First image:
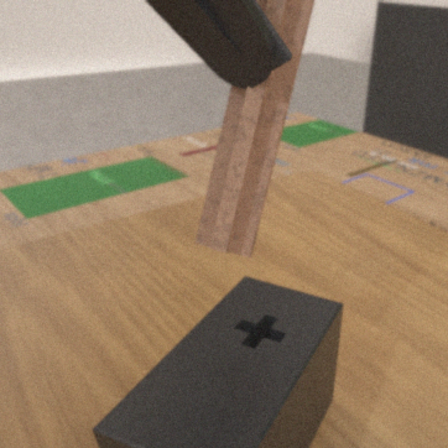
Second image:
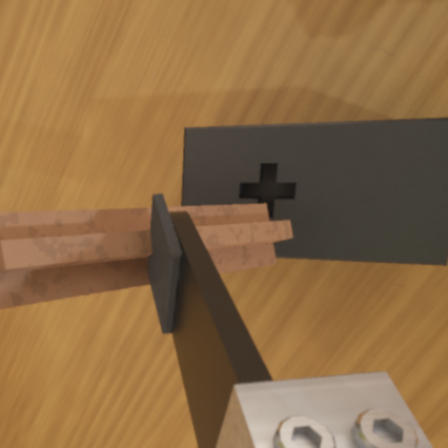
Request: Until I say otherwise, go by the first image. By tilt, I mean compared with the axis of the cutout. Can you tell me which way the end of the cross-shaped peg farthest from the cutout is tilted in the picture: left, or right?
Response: Right
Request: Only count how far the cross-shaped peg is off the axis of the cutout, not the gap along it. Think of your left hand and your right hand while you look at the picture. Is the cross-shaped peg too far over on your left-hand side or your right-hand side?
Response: It's too far over on the left-hand side.
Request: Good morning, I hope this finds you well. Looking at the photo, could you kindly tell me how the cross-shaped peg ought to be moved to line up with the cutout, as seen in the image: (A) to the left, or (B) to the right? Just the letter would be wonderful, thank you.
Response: B
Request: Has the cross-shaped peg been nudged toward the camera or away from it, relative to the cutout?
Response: Away from it
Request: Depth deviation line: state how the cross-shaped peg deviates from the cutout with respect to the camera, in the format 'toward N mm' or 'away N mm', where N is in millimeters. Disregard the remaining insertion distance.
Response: away 4.5 mm
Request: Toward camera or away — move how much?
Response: 4.5 mm toward the camera.
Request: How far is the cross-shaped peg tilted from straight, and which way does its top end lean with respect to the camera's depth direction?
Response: 27 degrees, top end away from the camera
